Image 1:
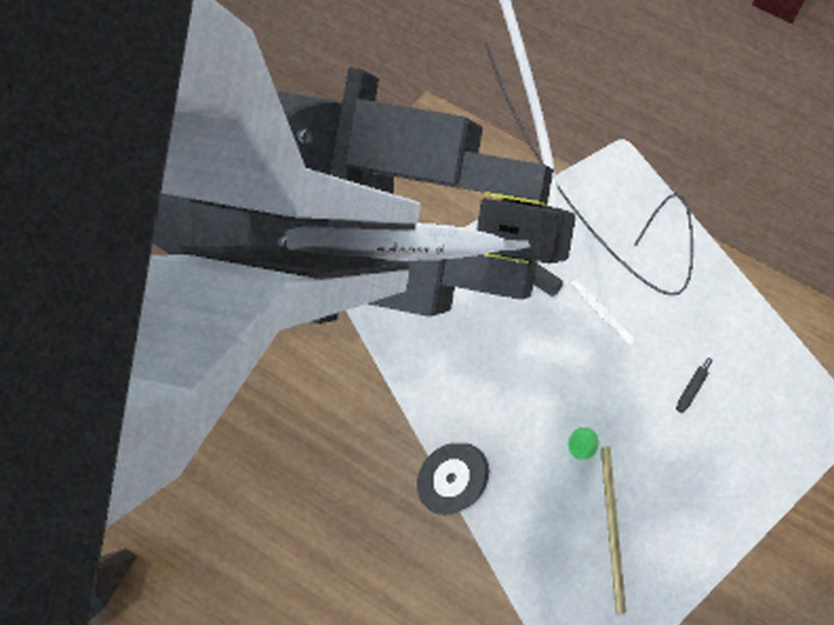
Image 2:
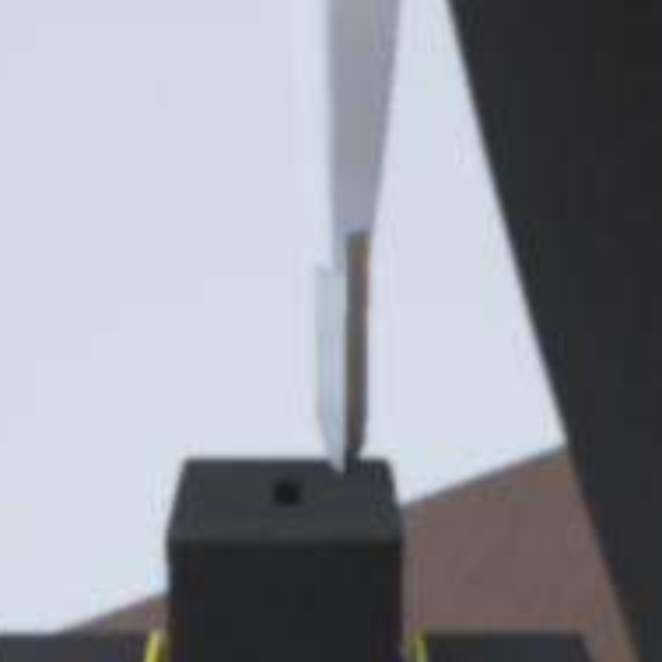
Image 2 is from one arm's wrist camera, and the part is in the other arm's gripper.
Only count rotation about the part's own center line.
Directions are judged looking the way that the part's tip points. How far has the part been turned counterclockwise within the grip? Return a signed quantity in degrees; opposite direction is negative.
21.4
